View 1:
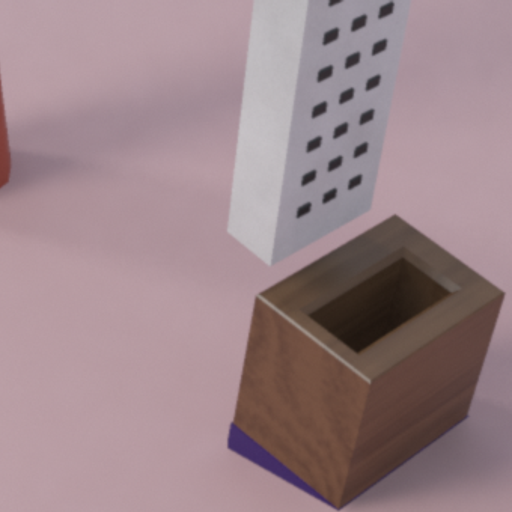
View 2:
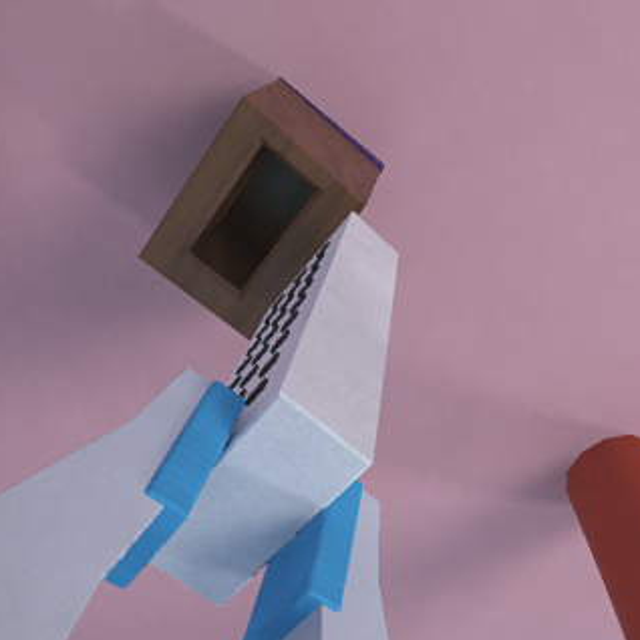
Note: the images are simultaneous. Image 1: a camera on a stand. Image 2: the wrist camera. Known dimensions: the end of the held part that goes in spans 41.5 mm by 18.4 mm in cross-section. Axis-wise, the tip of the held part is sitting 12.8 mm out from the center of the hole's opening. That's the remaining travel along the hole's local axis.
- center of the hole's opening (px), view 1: (382, 298)
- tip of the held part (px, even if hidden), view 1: (299, 222)
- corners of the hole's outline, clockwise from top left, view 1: (308, 310), (404, 252), (453, 287), (358, 348)
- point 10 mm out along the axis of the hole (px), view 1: (388, 274)
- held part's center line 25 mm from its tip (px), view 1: (310, 157)
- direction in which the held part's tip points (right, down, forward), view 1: [-0.16, 0.68, 0.72]
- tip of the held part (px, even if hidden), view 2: (332, 281)
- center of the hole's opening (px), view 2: (249, 223)
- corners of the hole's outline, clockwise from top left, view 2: (260, 145), (315, 192), (238, 293), (186, 252)
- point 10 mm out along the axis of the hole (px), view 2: (241, 231)
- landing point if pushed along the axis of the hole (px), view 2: (337, 269)
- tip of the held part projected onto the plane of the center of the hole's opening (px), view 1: (293, 254)

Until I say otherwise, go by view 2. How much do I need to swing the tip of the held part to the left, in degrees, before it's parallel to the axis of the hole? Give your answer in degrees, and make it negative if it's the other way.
-2

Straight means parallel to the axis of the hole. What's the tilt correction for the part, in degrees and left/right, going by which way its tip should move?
2° right

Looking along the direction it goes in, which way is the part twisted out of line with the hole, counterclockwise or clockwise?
It's twisted 2° clockwise out of line.

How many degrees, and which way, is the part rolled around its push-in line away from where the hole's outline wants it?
2° clockwise.

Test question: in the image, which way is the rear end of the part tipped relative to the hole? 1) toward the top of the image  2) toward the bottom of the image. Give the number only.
1

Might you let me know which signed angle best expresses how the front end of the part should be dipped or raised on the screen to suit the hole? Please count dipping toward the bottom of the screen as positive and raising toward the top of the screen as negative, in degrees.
-2°

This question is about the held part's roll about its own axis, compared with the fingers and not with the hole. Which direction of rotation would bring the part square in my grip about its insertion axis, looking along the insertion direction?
Counterclockwise

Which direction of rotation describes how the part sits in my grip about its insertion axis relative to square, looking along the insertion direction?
Clockwise

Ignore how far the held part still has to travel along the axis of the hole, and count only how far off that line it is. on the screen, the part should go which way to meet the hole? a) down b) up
b

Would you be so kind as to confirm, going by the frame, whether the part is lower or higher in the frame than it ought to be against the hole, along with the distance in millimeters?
Lower, 14.5 mm

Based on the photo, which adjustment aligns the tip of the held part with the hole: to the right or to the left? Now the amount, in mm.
left, 27.1 mm

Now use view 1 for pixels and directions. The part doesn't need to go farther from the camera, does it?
No, it doesn't.

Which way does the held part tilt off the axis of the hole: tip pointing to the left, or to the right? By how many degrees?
right, 2°

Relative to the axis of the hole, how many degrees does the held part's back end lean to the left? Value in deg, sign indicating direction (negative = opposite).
+2

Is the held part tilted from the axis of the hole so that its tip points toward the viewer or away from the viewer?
away

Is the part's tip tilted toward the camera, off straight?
No.

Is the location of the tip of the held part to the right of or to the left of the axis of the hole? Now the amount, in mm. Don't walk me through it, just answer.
left, 28.7 mm

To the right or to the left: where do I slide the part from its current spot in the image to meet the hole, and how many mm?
To the right, 28.7 mm
